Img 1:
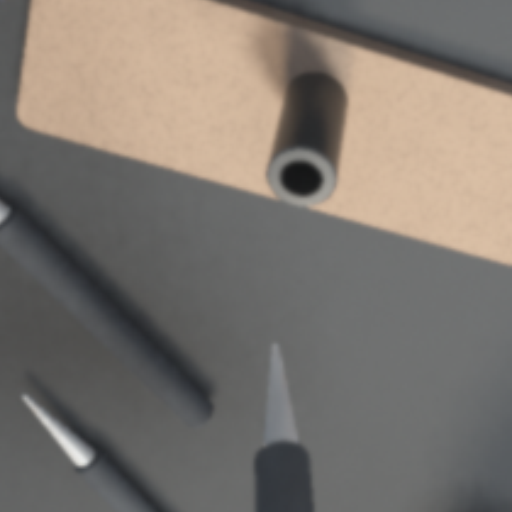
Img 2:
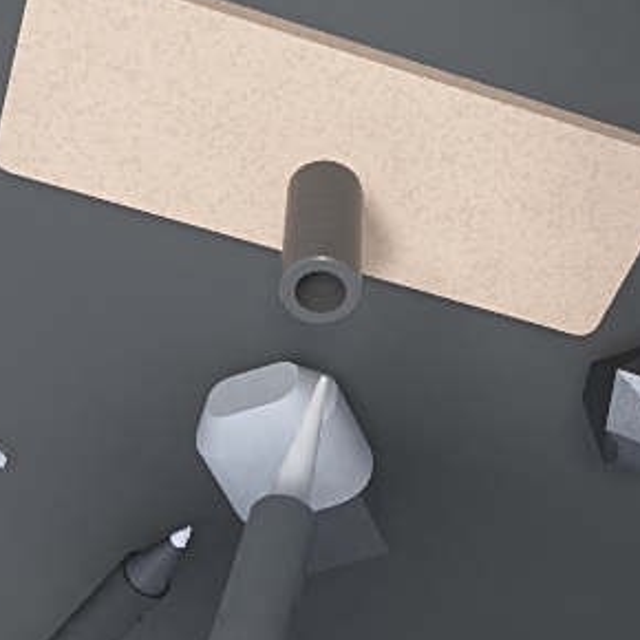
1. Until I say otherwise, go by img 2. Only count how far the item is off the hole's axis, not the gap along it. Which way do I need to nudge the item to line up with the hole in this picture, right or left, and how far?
Left, 1 mm

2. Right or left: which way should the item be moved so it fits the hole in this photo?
left

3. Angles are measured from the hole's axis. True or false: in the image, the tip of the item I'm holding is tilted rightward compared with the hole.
True

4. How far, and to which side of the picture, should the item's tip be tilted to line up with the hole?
9° to the left

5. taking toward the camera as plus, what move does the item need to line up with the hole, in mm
-10 mm

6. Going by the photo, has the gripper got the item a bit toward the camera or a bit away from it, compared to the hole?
A bit toward the camera, 10 mm.

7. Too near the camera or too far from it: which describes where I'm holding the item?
Too near the camera.
